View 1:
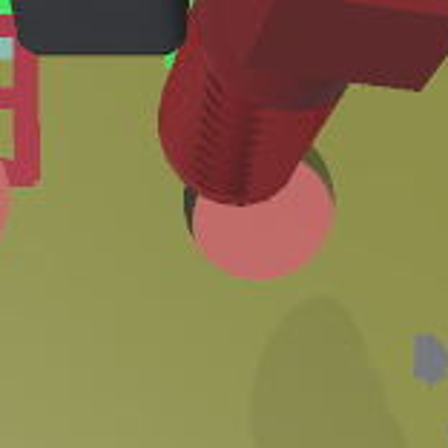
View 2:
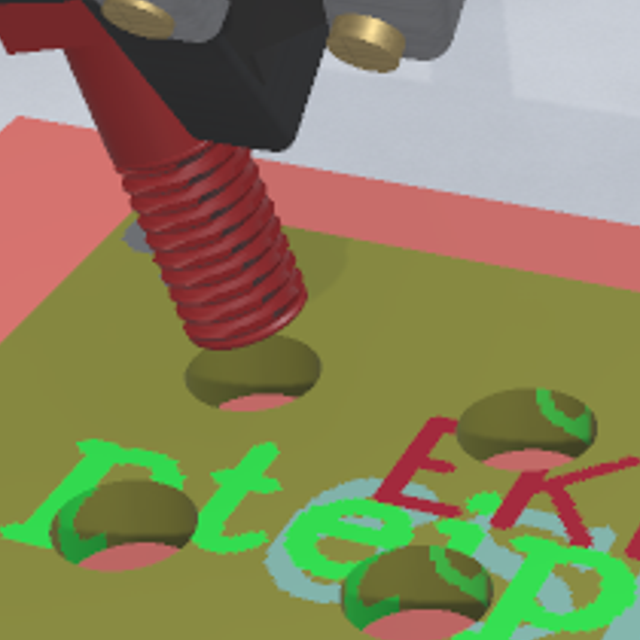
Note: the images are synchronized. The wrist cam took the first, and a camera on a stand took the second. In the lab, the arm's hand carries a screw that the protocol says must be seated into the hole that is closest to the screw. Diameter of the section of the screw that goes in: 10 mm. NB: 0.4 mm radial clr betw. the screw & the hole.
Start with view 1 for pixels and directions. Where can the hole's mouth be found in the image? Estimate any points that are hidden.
[259, 201]

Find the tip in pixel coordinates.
[229, 131]

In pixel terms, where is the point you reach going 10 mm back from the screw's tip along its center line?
[260, 67]

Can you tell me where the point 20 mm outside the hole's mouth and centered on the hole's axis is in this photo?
[236, 97]

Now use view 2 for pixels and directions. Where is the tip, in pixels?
[249, 316]

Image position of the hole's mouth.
[253, 371]

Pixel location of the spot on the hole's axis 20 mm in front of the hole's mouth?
[229, 148]

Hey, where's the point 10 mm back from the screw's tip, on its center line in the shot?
[202, 204]

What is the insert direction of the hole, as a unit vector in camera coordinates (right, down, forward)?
[0.03, 0.84, 0.54]

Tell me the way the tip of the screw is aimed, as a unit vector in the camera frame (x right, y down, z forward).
[0.30, 0.83, 0.48]

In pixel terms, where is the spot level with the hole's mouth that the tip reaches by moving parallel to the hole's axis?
[257, 391]

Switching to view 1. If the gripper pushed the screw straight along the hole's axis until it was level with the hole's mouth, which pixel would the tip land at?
[237, 165]

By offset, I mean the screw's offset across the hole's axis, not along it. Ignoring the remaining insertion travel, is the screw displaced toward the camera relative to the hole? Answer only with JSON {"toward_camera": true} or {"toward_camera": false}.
{"toward_camera": false}
